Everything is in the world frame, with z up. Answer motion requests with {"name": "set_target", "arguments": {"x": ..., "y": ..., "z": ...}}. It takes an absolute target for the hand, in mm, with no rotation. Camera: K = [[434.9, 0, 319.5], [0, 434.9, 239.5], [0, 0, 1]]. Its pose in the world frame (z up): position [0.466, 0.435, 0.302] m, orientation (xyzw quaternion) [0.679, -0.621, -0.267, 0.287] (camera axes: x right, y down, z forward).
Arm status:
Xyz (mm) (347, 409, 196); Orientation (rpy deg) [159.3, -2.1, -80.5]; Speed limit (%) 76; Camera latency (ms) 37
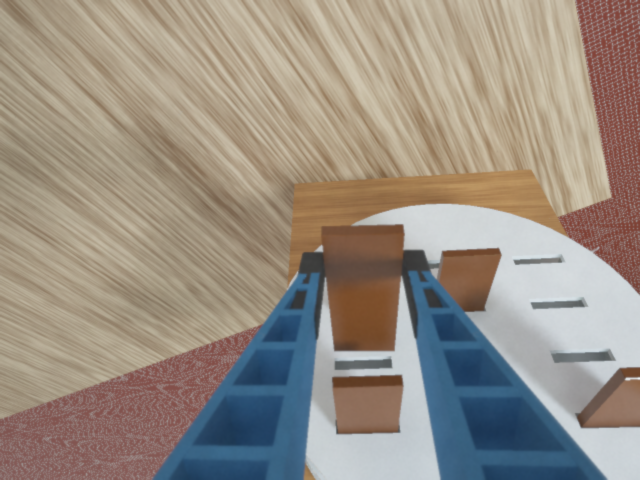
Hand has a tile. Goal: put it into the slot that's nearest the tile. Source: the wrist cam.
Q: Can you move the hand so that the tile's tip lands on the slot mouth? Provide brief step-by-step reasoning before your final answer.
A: Now at (347, 409, 196)
Move by (-27, -4, -7)
x: 347 - 27 = 320
y: 409 - 4 = 405
z: 196 - 7 = 189
Answer: {"name": "set_target", "arguments": {"x": 320, "y": 405, "z": 189}}
